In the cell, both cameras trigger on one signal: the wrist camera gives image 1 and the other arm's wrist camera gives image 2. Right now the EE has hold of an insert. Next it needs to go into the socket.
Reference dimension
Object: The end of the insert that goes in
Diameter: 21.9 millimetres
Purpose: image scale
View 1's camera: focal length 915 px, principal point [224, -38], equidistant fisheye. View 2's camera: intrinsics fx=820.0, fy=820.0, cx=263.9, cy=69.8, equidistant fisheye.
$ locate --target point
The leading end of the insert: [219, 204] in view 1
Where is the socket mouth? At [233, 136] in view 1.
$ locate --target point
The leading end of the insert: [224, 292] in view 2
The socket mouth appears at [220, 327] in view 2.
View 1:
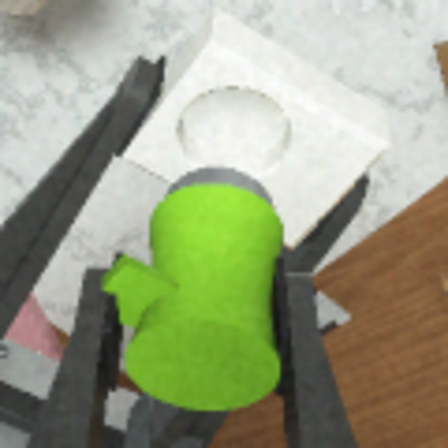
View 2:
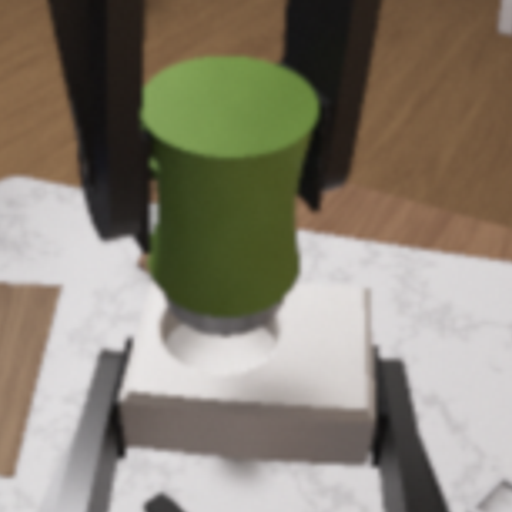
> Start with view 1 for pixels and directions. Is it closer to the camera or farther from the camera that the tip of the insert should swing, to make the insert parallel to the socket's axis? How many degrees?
Farther, 4°
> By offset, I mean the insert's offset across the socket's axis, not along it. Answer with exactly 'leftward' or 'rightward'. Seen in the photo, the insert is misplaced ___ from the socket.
leftward
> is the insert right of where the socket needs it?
no
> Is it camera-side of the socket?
No.
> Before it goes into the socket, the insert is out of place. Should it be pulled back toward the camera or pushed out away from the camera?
Pulled back
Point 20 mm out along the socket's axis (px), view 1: [229, 195]
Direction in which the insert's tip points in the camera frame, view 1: [0.07, -0.47, 0.88]
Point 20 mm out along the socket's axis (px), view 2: [219, 249]
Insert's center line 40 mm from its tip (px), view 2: [228, 106]
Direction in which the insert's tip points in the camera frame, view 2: [-0.05, 0.85, 0.52]
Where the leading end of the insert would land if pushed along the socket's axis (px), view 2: [224, 351]
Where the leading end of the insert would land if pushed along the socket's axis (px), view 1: [222, 159]
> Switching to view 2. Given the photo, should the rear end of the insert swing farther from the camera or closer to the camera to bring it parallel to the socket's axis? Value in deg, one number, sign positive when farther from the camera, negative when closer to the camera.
+4
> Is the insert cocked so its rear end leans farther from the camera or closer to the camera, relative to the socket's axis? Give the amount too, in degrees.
Closer, 4°
